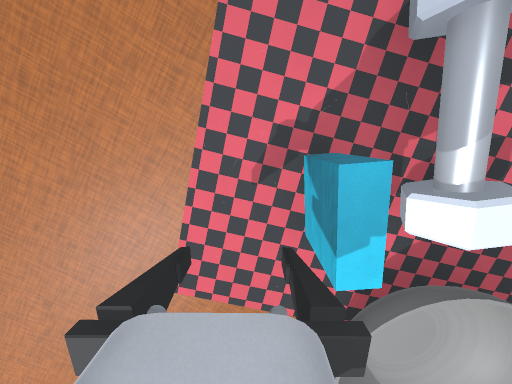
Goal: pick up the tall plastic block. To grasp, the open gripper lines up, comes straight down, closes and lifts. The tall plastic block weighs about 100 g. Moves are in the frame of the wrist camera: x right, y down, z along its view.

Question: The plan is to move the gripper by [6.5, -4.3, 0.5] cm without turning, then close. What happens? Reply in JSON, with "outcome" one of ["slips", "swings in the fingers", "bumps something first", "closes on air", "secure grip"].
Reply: {"outcome": "secure grip"}
